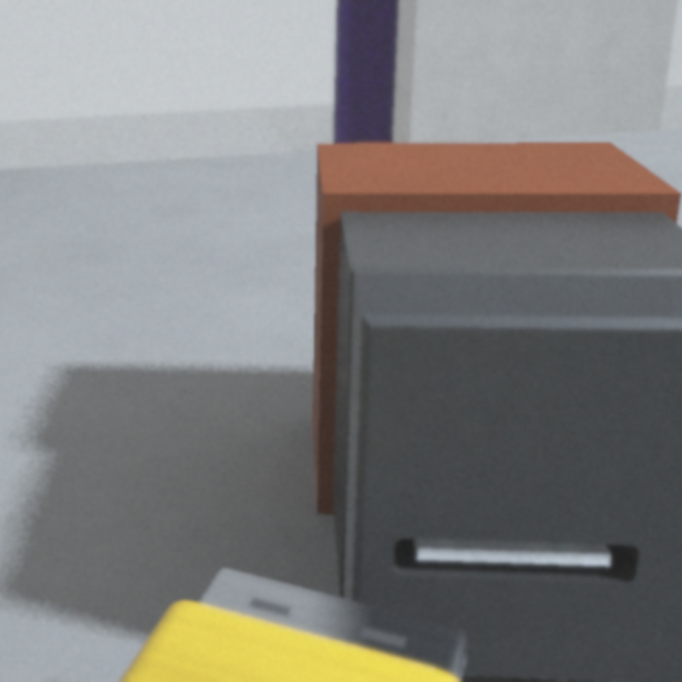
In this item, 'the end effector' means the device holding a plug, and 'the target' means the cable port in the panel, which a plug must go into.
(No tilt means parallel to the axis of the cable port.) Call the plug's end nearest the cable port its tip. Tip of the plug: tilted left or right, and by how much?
Right by 19°
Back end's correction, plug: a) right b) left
a
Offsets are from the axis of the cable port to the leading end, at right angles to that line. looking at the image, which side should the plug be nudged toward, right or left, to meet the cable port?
right
